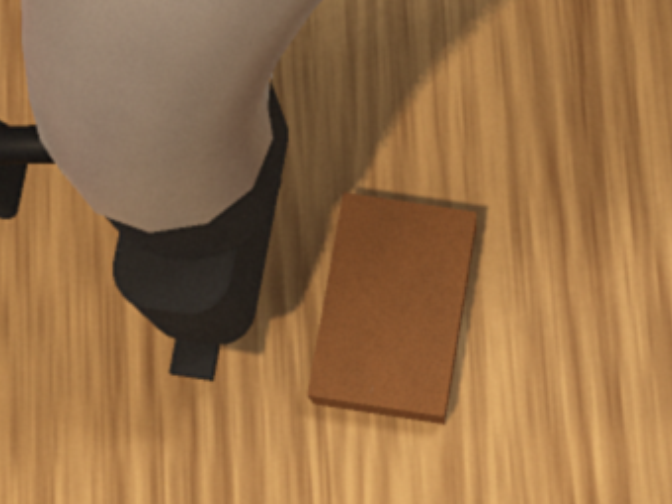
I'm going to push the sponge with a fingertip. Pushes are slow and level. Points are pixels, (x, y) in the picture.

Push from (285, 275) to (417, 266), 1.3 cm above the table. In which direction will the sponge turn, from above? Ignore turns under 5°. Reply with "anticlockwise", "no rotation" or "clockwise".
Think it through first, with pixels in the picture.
In the picture, it goes mostly right.
The center of mass is at (394, 309).
The push's line passes above the center of mass.
Pushing right, above the center of mass, turns it clockwise.
Answer: clockwise
